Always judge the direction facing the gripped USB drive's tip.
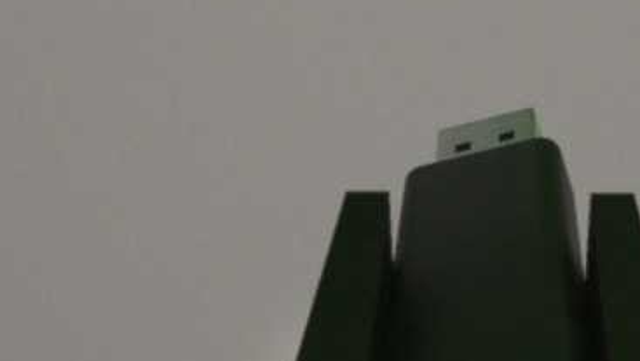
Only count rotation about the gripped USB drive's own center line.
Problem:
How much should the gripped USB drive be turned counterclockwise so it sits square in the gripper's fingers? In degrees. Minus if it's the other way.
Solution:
16.2
